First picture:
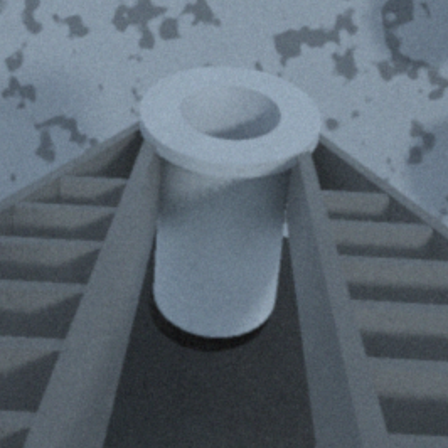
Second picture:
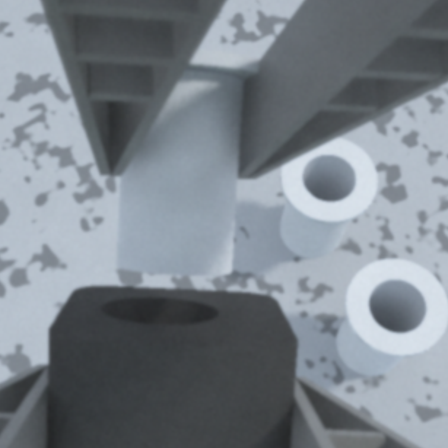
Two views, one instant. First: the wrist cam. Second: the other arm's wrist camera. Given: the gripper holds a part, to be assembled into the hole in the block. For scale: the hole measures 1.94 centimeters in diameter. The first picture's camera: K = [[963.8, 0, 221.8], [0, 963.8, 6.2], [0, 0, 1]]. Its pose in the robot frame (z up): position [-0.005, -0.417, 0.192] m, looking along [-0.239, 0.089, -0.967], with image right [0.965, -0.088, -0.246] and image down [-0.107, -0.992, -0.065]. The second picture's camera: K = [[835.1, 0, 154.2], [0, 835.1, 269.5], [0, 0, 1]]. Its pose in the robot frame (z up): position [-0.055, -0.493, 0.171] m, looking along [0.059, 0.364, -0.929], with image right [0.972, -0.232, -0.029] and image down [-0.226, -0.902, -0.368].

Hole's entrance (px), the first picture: (210, 302)
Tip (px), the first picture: (214, 291)
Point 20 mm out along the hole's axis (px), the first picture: (214, 205)
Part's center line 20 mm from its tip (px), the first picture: (224, 182)
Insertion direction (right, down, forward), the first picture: [-0.04, 0.87, 0.50]
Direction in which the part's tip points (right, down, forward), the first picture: [-0.07, 0.90, 0.44]
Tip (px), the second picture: (173, 268)
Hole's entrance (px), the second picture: (159, 310)
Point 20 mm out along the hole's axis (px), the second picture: (164, 187)
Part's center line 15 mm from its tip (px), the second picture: (179, 171)
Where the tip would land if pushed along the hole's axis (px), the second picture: (171, 317)
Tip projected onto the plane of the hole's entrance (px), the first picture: (212, 328)
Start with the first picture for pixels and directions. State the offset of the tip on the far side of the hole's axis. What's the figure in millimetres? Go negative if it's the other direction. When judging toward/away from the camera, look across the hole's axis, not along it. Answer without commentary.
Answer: -5.2
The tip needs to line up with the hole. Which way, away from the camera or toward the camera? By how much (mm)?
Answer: 5.2 mm away
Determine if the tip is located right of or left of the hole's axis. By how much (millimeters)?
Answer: 0.6 mm right
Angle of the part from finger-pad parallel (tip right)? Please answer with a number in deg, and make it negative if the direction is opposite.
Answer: -1.6
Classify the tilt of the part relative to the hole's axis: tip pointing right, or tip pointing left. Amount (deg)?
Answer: 1.6° left
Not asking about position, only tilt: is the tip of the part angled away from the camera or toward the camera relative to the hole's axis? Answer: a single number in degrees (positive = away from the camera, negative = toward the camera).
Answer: -3.8
